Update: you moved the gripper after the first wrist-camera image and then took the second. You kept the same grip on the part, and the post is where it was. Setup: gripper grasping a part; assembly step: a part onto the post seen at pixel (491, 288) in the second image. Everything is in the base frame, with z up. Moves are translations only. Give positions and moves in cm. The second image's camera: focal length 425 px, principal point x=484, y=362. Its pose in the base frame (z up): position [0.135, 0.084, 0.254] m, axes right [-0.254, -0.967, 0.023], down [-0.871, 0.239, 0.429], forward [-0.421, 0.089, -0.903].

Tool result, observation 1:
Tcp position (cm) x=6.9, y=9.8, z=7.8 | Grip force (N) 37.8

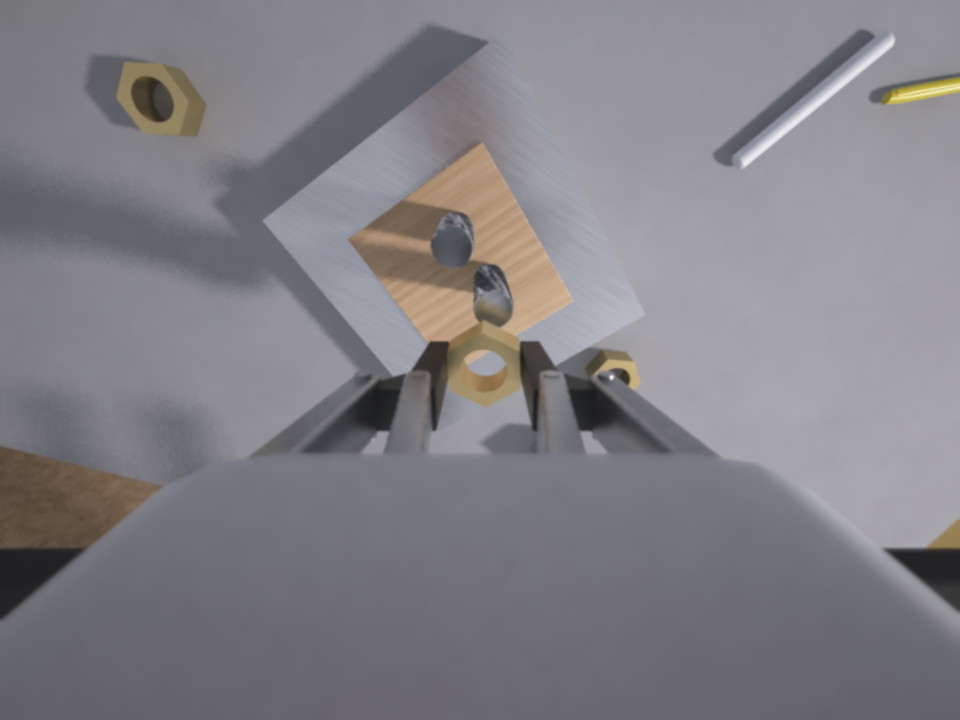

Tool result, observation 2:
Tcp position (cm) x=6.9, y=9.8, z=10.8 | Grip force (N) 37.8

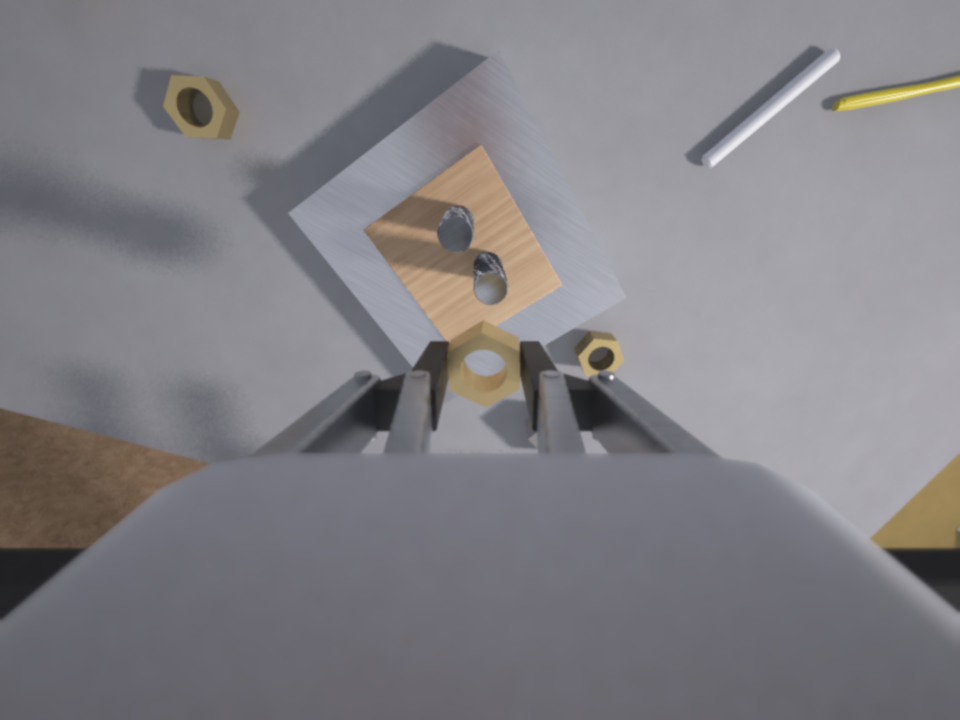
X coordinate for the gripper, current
6.9 cm
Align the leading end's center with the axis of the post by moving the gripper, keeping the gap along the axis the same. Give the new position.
x=8.4, y=9.1, z=10.8
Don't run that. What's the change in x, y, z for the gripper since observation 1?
x=0.0, y=0.0, z=3.0
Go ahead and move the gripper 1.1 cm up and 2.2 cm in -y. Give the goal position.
x=6.9, y=7.6, z=11.9
